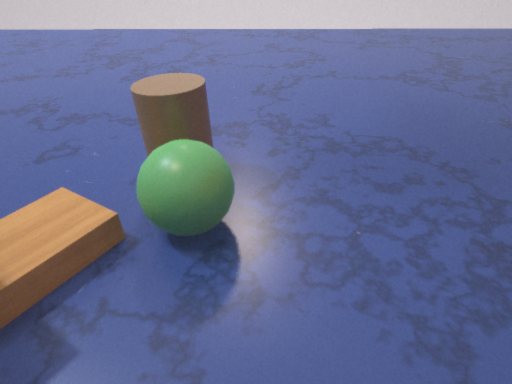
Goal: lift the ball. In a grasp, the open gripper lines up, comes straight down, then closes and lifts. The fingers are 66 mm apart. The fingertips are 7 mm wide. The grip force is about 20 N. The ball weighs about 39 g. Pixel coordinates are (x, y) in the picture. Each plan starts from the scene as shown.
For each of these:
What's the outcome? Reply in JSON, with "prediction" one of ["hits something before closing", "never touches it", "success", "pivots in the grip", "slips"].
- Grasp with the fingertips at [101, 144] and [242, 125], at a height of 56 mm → {"prediction": "never touches it"}
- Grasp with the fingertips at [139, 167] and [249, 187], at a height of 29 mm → {"prediction": "success"}
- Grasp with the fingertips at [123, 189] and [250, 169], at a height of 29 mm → {"prediction": "success"}
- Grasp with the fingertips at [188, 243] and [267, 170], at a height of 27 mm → {"prediction": "never touches it"}
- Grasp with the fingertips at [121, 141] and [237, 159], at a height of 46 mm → {"prediction": "slips"}
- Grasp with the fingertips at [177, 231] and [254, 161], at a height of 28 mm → {"prediction": "slips"}
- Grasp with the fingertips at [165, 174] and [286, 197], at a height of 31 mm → {"prediction": "hits something before closing"}
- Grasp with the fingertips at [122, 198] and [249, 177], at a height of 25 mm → {"prediction": "success"}
